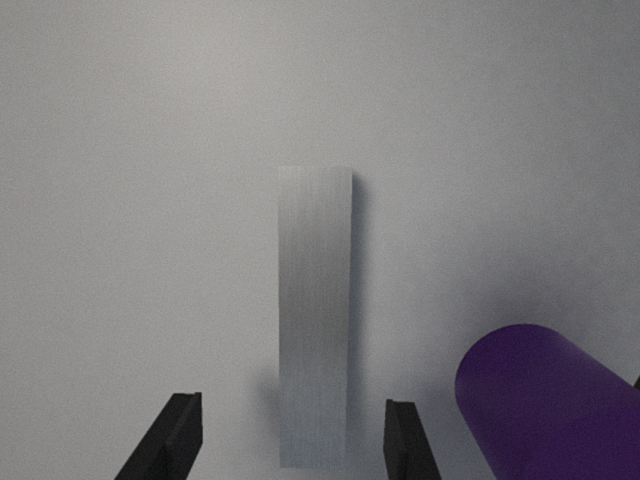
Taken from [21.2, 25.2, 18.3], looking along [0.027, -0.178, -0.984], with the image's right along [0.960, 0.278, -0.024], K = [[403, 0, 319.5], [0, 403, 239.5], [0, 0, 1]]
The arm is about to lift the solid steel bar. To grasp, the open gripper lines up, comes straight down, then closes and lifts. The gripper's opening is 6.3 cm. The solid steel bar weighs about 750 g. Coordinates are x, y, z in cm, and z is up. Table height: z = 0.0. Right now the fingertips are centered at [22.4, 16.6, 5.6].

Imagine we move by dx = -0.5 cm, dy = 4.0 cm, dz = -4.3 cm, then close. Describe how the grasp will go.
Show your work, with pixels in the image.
Open fingertips: [243, 273] and [388, 278]
Their height above the table: 1.3 cm
Way in: clear.
The fingers overlap it by 1.2 cm from their tips.
Width at the pads: 2.8 cm
Once gripped, the pads press on it head-on.
Weight: about 750 g
Center of mass: [314, 316], 1.9 cm horizontally from the middle of where it's gripped
The pads can hold that.
Answer: It's held firmly, and lifts cleanly.

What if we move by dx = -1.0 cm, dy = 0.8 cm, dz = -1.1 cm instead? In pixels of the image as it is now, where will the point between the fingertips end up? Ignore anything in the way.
[274, 375]

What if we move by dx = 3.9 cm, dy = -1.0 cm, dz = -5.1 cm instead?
[375, 394]
